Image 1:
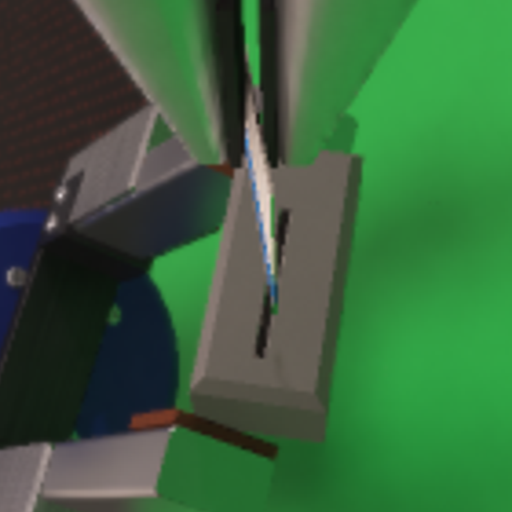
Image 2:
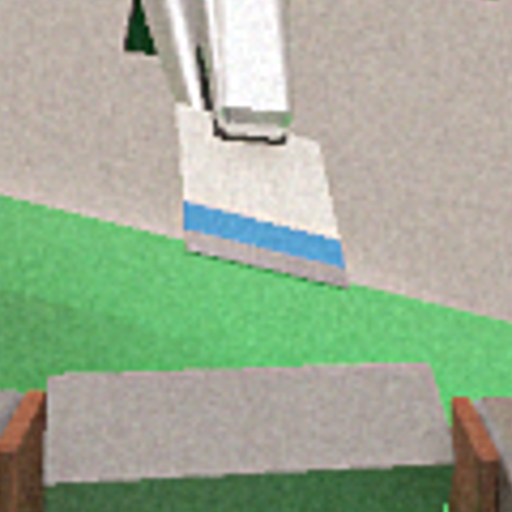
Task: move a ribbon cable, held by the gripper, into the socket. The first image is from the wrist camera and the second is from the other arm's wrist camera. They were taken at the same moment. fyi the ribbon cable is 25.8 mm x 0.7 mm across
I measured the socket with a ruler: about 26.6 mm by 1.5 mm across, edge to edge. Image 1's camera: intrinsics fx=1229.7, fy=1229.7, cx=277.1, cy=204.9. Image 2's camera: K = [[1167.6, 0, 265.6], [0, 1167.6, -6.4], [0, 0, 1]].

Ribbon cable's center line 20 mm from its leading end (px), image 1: (257, 160)
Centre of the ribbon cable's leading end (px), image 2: (269, 271)
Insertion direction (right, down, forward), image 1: [0.01, 0.50, 0.86]
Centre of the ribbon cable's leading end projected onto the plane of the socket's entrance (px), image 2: (293, 403)
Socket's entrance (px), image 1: (273, 280)

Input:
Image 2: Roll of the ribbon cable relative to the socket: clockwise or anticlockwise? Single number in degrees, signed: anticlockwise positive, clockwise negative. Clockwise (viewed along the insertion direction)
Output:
18.1

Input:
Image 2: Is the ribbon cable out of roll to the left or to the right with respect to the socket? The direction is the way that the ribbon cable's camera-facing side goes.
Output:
Right
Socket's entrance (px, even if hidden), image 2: (262, 407)
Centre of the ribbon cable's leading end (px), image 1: (261, 232)
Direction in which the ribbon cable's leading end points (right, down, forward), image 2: [0.10, 0.55, -0.83]

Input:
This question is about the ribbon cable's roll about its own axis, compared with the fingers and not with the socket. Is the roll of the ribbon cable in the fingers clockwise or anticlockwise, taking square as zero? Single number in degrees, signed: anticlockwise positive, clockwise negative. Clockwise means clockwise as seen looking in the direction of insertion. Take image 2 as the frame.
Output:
10.9
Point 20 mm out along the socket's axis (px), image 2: (244, 289)
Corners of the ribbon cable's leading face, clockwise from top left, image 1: (246, 158), (250, 157), (277, 311), (272, 312)
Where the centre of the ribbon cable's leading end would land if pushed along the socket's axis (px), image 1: (264, 301)
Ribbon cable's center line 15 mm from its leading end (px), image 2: (259, 199)
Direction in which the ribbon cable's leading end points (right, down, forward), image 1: [0.01, 0.48, 0.88]

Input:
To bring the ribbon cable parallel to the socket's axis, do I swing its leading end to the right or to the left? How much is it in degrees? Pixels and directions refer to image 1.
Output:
0.1° left
